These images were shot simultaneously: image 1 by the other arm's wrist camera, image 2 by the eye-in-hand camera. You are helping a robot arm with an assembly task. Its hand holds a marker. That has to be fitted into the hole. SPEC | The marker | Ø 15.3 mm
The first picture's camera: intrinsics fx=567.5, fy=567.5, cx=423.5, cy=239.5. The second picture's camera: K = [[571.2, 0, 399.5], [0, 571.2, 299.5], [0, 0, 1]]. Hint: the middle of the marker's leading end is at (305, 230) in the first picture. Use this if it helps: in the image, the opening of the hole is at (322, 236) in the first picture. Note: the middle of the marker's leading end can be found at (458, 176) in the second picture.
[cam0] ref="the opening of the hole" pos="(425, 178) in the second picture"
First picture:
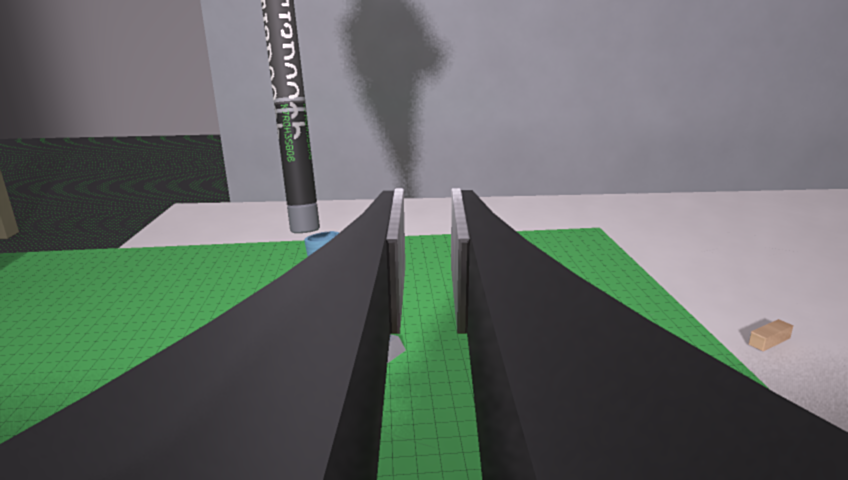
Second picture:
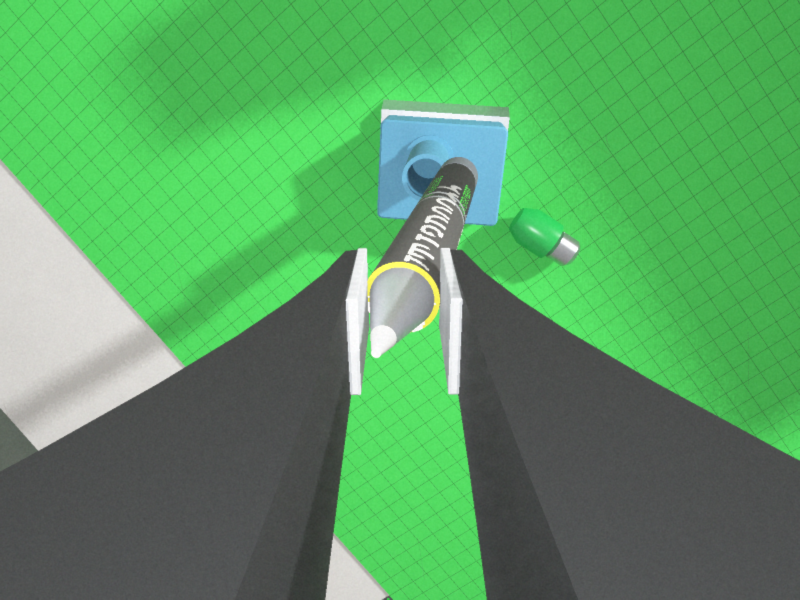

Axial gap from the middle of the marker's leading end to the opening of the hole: 7.2 mm
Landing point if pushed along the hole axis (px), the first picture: (308, 244)
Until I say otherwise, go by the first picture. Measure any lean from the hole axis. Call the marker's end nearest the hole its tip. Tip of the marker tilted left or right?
Left
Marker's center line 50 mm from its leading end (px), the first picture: (293, 132)
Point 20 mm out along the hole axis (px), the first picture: (315, 200)
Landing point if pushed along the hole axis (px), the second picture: (458, 172)
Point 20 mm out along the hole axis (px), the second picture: (423, 188)
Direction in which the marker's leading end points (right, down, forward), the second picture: [0.19, -0.40, 0.90]
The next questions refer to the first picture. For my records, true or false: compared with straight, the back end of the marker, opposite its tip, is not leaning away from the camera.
False
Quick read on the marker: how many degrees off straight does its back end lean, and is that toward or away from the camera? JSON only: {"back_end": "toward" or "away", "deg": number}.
{"back_end": "away", "deg": 4.6}
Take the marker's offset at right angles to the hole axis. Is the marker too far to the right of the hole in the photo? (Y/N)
N
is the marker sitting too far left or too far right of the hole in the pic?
too far left
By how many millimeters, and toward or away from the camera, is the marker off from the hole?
10.3 mm toward the camera.
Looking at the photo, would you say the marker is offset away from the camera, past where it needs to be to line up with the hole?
No
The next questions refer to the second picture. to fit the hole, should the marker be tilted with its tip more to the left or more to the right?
left
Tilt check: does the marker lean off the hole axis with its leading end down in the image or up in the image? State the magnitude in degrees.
Up, 0.6°
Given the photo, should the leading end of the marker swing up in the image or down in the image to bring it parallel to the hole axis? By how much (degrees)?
Down, 0.6°
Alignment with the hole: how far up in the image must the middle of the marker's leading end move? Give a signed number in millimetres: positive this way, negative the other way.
-2.4
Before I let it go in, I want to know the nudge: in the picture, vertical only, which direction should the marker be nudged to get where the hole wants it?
Down
